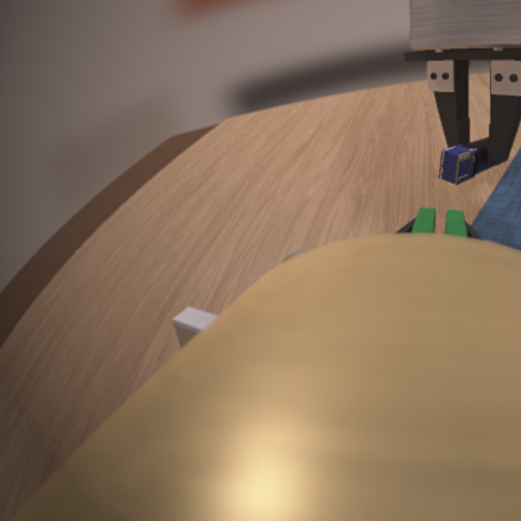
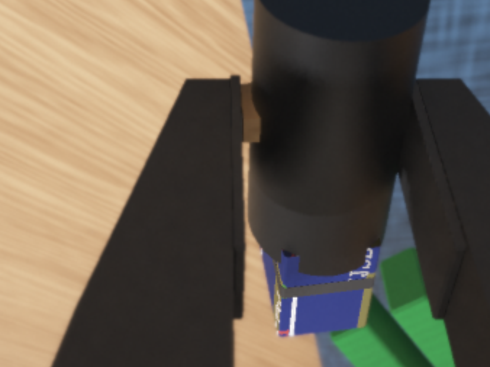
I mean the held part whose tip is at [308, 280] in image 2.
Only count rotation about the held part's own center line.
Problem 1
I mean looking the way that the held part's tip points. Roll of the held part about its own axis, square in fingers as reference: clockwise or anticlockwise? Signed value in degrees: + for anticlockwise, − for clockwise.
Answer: 7.3
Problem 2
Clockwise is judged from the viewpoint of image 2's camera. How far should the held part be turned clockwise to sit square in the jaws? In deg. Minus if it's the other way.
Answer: 7.3
